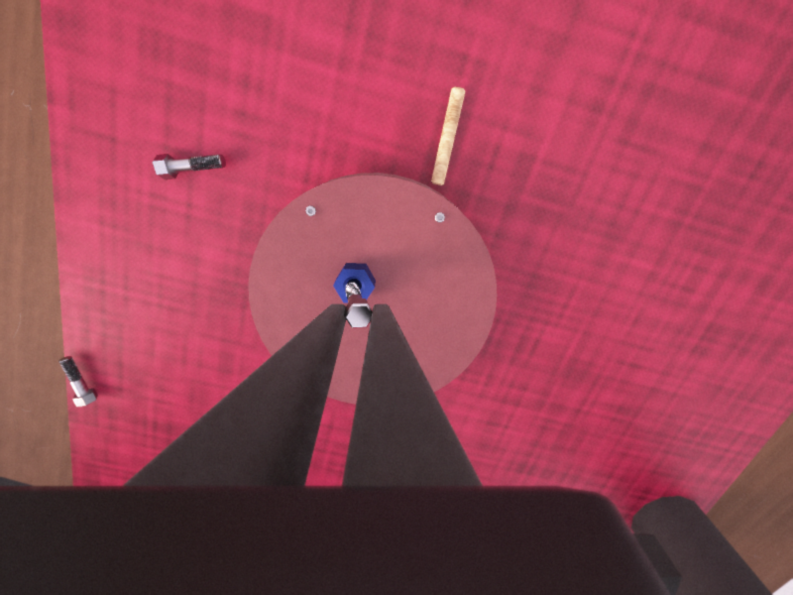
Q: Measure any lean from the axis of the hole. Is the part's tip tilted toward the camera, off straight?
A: No.

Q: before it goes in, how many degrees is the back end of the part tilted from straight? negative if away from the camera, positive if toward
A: +4°

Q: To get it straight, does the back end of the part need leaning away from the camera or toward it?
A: Away from the camera

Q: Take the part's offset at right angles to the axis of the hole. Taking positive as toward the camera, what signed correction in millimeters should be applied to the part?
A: -0.8 mm

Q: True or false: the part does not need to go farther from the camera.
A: False

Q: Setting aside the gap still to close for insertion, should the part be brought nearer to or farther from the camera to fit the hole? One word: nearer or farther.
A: farther

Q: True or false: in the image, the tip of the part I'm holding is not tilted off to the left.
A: False

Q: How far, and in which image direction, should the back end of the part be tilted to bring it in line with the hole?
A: 11° to the left

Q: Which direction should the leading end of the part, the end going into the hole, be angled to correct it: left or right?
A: right
